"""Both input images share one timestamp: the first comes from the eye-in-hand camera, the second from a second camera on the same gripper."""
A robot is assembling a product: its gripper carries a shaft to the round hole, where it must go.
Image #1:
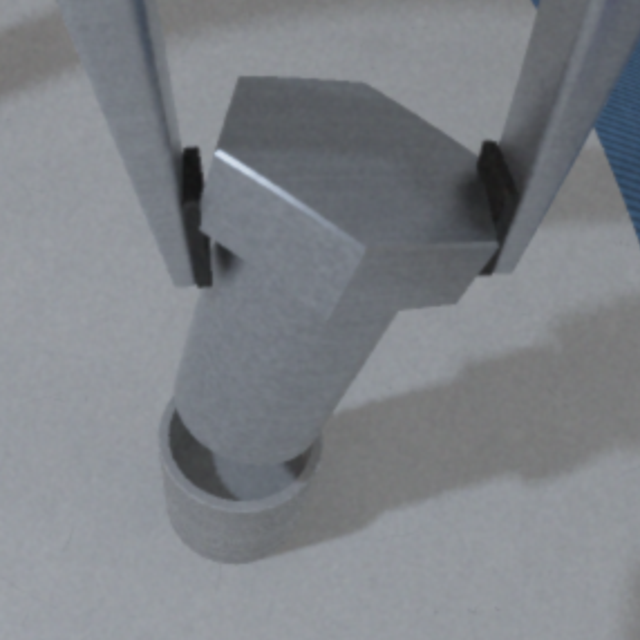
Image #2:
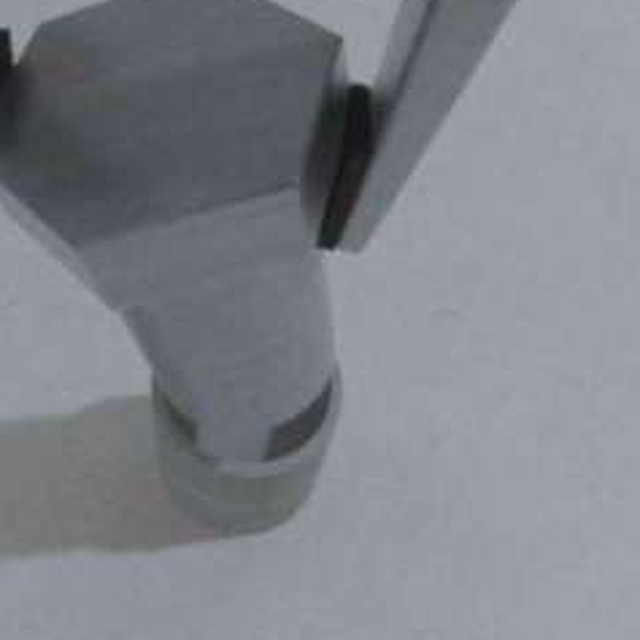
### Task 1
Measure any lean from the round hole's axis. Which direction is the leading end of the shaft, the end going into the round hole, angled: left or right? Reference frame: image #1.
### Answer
left
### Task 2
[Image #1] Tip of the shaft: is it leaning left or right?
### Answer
Left.
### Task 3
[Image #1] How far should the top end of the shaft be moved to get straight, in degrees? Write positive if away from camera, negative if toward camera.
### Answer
-4°
